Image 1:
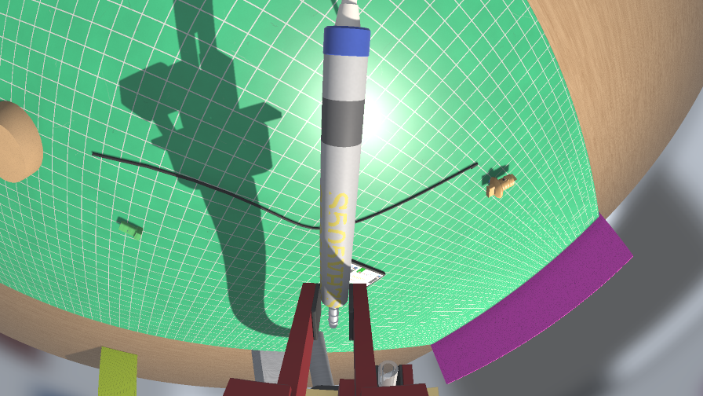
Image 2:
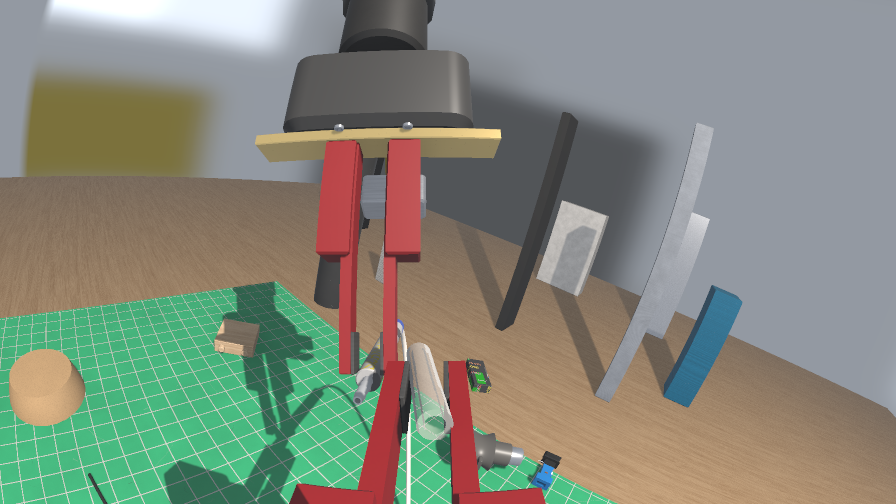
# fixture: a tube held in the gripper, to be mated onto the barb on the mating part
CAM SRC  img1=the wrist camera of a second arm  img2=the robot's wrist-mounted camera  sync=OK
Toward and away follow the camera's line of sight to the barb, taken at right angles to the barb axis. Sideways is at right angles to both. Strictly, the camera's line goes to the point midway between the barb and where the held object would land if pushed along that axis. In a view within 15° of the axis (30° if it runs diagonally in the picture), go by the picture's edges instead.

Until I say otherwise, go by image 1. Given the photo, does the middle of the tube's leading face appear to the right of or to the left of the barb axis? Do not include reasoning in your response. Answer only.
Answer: right
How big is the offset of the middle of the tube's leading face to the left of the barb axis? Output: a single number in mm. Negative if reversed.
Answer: -27.7
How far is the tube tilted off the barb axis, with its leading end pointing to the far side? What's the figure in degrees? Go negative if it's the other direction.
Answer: -2.9
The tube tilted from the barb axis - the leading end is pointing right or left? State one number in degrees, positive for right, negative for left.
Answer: -7.6
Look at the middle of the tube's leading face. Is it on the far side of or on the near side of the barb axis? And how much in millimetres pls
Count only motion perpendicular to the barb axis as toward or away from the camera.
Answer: near side, 16.6 mm
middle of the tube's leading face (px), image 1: [388, 368]
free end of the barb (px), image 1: [333, 325]
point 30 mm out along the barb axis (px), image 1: [332, 354]
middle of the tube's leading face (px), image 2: [418, 353]
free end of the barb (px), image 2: [357, 400]
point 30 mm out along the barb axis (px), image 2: [337, 440]
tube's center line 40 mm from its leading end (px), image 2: [430, 405]
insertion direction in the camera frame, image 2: [0.00, -0.03, 1.00]
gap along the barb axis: 2.8 mm
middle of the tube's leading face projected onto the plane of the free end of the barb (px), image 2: [419, 351]
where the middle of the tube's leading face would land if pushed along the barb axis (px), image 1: [389, 365]
